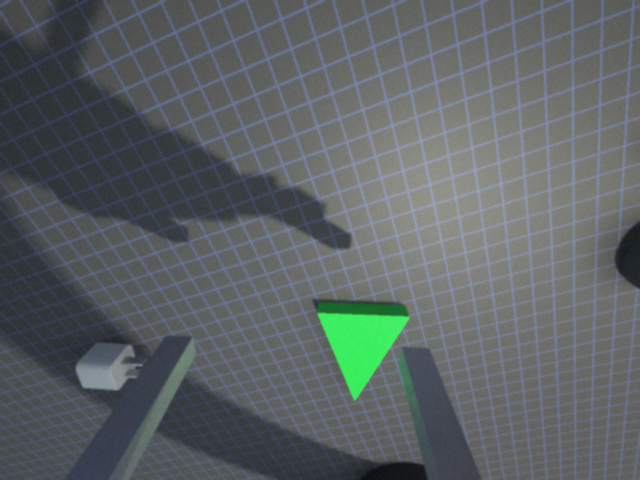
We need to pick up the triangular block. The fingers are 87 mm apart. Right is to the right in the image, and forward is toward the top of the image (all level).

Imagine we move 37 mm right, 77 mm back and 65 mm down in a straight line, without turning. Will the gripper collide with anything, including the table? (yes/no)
no
